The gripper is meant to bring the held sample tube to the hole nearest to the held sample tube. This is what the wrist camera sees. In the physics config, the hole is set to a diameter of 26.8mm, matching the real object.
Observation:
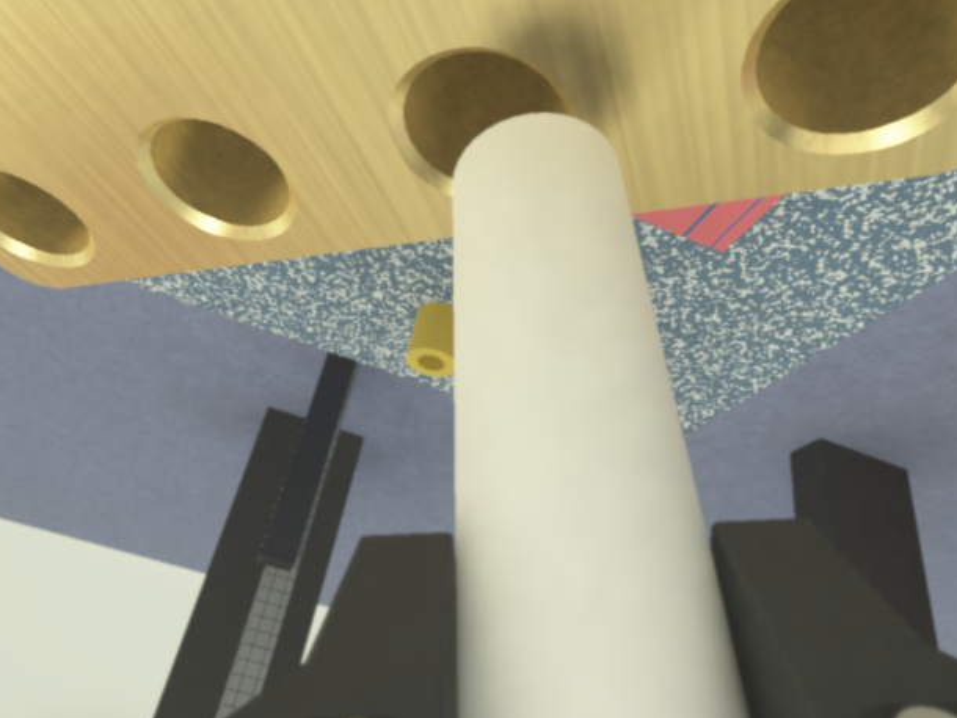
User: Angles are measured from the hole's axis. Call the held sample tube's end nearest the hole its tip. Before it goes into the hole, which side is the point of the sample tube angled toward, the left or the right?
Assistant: It's angled toward the left.

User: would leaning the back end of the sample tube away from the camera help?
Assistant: yes

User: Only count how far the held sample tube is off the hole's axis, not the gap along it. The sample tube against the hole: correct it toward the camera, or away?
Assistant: away

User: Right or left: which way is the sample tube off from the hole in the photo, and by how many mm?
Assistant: Right, 9.3 mm
